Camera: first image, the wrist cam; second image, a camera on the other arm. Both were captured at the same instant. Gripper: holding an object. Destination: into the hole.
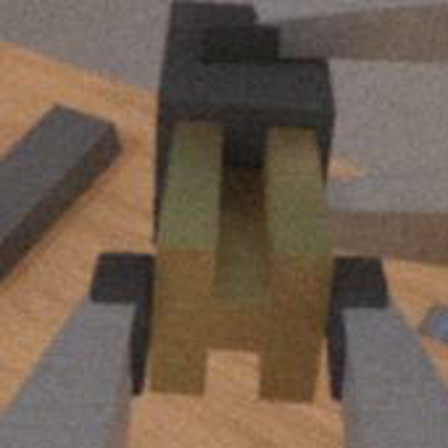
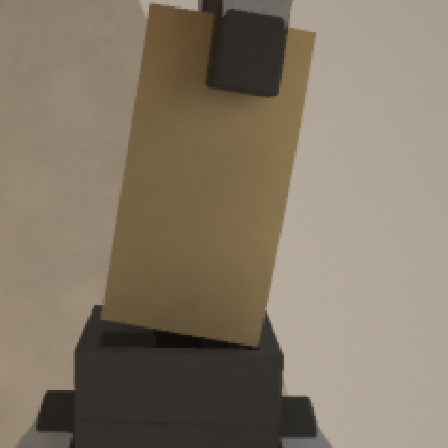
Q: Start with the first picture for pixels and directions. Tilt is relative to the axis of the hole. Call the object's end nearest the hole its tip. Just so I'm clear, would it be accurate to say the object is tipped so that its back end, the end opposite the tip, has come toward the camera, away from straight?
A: Yes

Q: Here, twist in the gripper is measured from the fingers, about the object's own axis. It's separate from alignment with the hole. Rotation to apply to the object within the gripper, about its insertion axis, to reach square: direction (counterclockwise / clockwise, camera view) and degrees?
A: counterclockwise, 4°

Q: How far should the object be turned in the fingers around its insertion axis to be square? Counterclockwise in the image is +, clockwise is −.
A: 4°

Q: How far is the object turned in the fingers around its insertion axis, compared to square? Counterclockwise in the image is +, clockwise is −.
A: -4°
